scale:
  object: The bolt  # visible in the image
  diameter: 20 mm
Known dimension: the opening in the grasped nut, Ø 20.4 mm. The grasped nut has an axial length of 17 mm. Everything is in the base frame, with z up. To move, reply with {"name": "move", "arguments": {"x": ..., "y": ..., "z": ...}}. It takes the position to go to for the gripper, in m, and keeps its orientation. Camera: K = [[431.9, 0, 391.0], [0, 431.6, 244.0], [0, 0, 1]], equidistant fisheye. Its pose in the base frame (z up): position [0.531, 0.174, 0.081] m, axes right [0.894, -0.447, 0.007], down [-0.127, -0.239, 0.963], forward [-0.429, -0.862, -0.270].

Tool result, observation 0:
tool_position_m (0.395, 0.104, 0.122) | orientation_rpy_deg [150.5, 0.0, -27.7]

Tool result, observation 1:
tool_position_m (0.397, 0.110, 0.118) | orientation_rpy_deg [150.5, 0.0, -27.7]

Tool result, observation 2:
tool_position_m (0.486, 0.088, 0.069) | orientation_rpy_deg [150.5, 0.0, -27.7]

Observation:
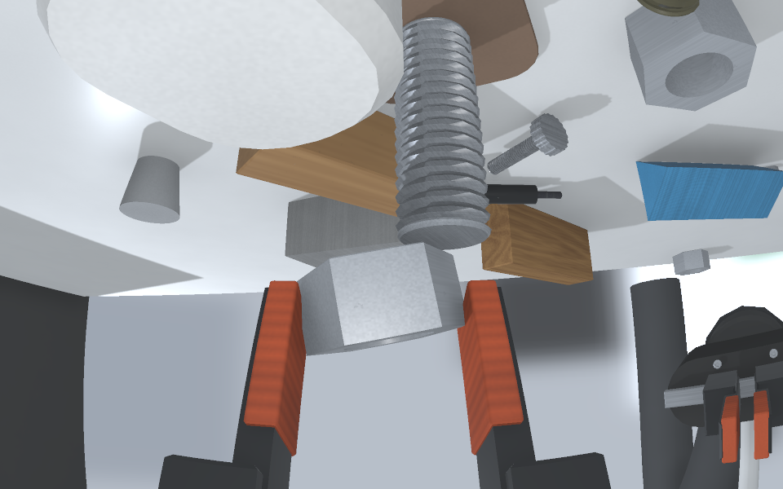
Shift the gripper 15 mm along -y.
{"name": "move", "arguments": {"x": 0.486, "y": 0.073, "z": 0.069}}

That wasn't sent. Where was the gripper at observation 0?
(0.395, 0.104, 0.122)
